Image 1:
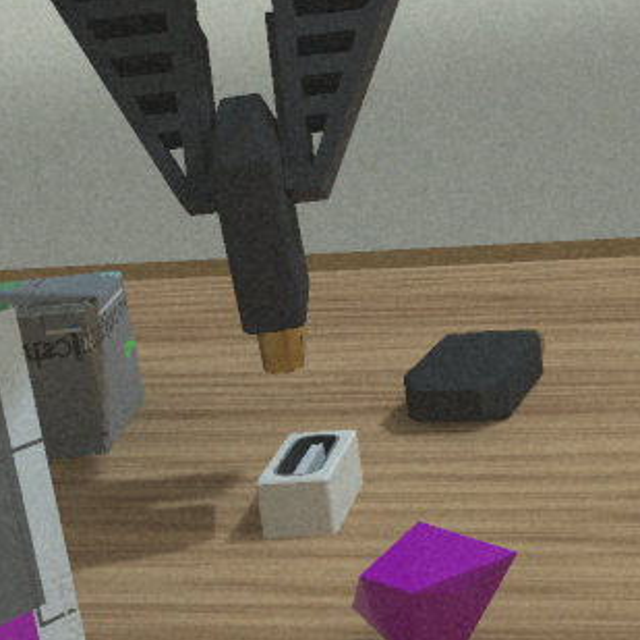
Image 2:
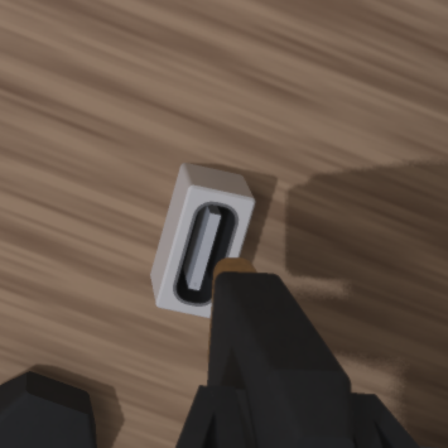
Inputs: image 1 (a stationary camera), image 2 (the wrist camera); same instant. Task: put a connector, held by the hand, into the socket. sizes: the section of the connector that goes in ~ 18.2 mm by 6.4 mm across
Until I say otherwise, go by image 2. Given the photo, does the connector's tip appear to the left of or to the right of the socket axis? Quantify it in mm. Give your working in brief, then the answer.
Tip at (230, 315), socket at (205, 254)
Gap along the axis ≈ 17.6 mm
Pushed straight in, it lands at (210, 254)
Its miss has a component of 4.5 px to the right
Scale that way ≈ 5.77 px/mm
Offset = 4.5 / 5.77 = 0.8 mm
So: 0.8 mm right

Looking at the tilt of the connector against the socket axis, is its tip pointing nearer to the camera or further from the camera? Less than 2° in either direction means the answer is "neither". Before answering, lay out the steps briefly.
If it were straight, the connector would be seen about 35° from end-on
It's seen about 29° from end-on
Its rear end leans 35 - 29 = 6° nearer to the camera, so its tip points further from the camera
So: Further

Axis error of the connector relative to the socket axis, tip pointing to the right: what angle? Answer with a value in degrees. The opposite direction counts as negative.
-4

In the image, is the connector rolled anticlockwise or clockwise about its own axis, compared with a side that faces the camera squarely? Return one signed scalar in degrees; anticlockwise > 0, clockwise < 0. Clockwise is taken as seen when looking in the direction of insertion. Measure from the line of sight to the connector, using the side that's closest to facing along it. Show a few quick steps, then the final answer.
Across its tip, its midline runs from (210, 314) to (251, 316)
Square to the camera, that would run from (212, 324) to (249, 305)
So it's rolled about 30° clockwise
So: -30

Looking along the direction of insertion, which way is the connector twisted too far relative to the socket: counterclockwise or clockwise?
counterclockwise

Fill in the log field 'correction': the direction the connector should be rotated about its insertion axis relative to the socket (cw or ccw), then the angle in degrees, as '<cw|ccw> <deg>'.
cw 10

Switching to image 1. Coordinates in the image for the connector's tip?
(286, 351)

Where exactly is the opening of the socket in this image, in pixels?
(307, 454)

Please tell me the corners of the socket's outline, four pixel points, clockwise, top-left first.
(299, 436), (339, 434), (315, 473), (272, 476)

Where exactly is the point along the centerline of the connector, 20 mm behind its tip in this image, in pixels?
(262, 231)

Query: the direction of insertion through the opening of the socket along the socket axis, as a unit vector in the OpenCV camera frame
[0.11, 0.94, 0.34]

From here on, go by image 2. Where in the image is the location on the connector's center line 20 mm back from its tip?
(268, 389)

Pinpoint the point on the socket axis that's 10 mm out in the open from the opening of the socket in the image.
(216, 287)

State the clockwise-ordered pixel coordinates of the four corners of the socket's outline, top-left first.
(200, 201), (239, 209), (210, 306), (172, 298)

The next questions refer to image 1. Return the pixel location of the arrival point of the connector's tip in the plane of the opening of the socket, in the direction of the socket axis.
(302, 455)
